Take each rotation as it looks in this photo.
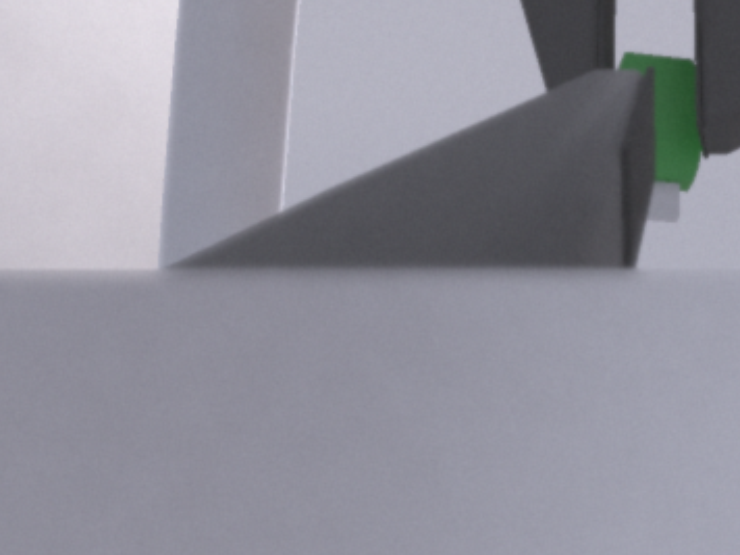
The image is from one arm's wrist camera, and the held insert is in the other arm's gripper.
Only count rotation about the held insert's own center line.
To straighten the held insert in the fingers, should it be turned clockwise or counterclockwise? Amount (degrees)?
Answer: counterclockwise, 19 deg
